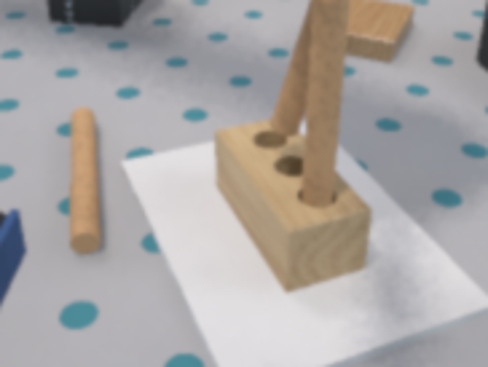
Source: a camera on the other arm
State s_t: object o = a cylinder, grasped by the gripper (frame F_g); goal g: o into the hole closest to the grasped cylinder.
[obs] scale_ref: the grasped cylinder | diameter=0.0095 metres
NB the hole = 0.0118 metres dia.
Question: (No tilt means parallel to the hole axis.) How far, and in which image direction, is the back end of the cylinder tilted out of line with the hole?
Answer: 14° to the right
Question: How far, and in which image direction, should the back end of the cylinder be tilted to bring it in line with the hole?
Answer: 14° to the left
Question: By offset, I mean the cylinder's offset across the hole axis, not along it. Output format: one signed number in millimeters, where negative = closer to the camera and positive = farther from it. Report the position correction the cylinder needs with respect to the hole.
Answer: -3.1
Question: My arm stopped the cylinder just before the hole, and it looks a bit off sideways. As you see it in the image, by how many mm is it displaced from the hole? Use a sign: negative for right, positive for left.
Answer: +3.2 mm
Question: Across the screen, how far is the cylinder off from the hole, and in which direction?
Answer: 3.2 mm to the left
